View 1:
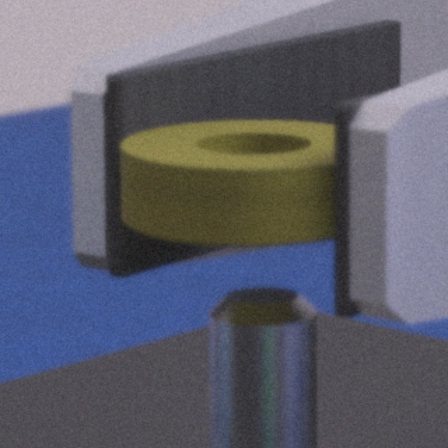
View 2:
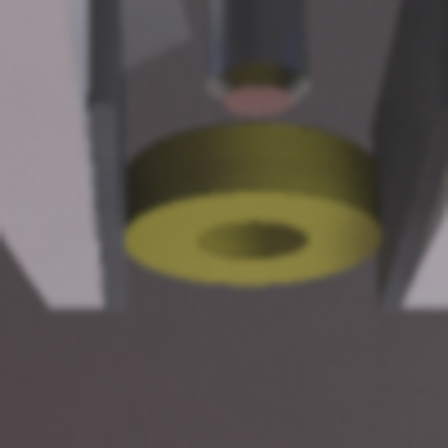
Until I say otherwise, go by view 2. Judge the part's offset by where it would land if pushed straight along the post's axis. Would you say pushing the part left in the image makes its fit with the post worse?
Yes
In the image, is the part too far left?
Yes
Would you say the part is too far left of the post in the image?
Yes
